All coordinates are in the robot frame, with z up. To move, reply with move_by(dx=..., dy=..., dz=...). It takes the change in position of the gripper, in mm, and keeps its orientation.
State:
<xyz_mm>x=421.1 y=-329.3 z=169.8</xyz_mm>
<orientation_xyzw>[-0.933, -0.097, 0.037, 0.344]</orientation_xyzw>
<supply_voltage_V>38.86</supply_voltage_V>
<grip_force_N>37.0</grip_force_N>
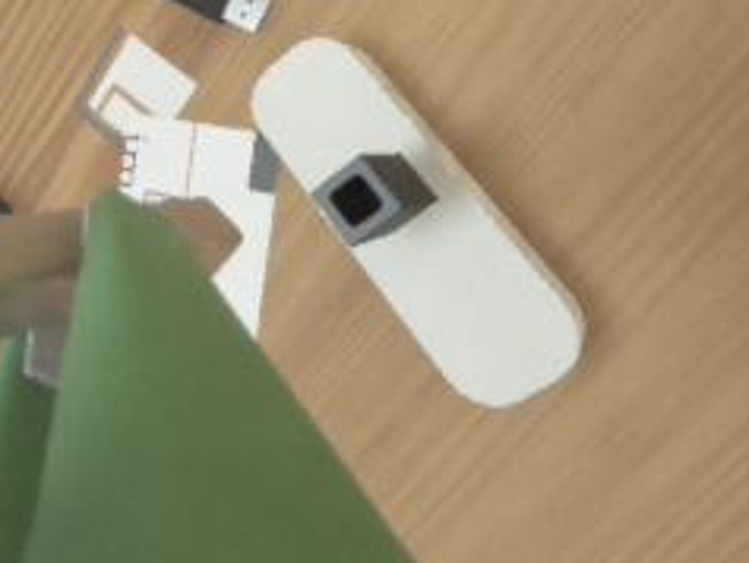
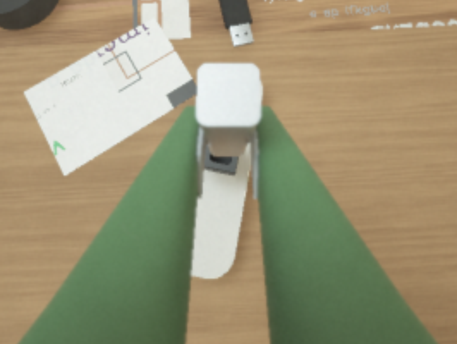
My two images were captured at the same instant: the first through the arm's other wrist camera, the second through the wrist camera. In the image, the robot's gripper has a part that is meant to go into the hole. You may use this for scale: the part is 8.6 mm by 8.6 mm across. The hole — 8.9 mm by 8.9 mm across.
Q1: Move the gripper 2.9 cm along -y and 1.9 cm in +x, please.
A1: move_by(dx=19.0, dy=-29.0, dz=0.0)
